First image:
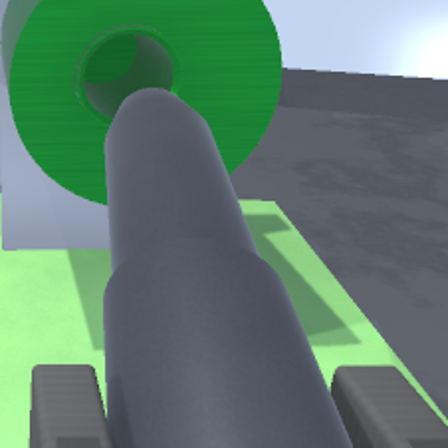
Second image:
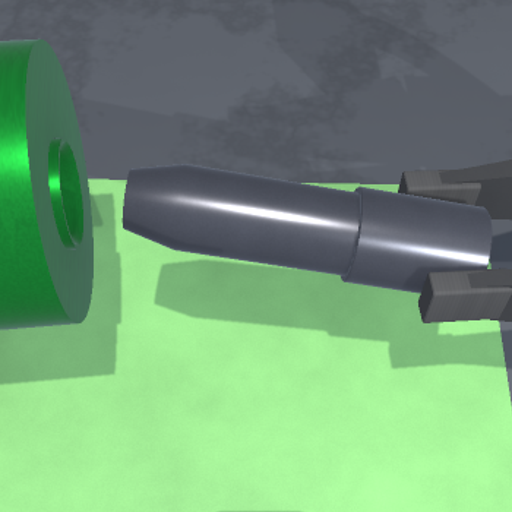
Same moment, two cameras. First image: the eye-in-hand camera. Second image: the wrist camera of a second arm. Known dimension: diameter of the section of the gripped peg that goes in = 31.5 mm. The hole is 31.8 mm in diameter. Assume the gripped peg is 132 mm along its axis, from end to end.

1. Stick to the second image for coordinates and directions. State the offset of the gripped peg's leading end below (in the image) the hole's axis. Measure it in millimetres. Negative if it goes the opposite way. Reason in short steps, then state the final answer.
Tip at (127, 199), hole at (72, 193)
Gap along the axis ≈ 17.7 mm
Pushed straight in, it lands at (77, 202)
Its miss has a component of 9.1 px down in the image
Scale that way ≈ 2.89 px/mm
Offset = 9.1 / 2.89 = 3.1 mm
Answer: 3.1
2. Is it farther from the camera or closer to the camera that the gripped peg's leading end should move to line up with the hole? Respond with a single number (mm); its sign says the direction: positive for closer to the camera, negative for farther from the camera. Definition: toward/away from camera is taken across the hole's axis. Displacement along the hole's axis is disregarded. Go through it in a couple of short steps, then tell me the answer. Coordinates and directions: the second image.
The second image: tip at (127, 199), hole at (72, 193)
The first image: tip at (151, 117), hole at (130, 79)
Let g be the gap along the axis, d the offset away from the second image's camera, and s the offset downward in the second image
s ≈ 3.2 mm
In the second image it looks 18.9 mm out along the axis: 0.98 g + 0.19 d = 18.9
In the first image it looks 13.8 mm out along the axis: 0.36 g + 0.93 d - 0.03 s = 13.8
Solving: g = 17.7 mm, d = 8.1 mm
Answer: 8.1
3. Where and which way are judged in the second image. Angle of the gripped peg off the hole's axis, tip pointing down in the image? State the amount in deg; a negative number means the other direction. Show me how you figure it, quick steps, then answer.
Tip at (127, 199)
50 mm back along its center line: (264, 220)
If it were straight, that would be at (265, 189)
The difference has a component of 31.3 px down in the image
At about 2.75 px/mm, that's 31.3 / 2.75 = 11.4 mm
Its tail end leans asin(11.4 / 50) = 13° that way, so its tip points up in the image
Answer: -13
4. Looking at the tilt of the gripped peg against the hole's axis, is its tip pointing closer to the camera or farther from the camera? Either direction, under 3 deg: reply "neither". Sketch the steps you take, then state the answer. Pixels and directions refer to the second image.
If it were straight, the gripped peg would be seen about 83° from end-on
It's seen about 84° from end-on
Its tail end leans 84 - 83 = 1° farther from the camera, so its tip points closer to the camera
Answer: neither
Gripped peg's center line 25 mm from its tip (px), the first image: (160, 158)
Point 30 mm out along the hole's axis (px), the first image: (154, 105)
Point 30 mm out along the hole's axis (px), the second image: (158, 187)
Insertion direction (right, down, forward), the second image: [-0.99, 0.09, -0.09]
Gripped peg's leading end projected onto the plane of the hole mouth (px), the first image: (137, 101)
